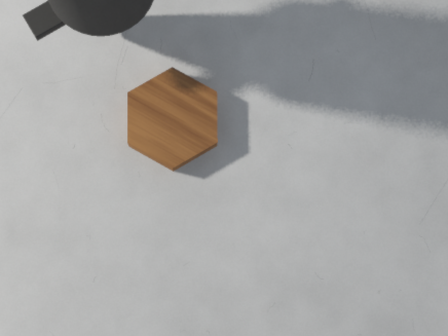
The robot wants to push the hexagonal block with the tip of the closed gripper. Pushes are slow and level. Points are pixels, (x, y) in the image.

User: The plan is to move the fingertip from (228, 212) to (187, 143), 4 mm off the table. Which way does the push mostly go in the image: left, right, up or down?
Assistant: up

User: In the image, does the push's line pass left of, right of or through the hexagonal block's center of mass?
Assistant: Through it

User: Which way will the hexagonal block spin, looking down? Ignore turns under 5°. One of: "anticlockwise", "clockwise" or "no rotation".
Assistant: no rotation
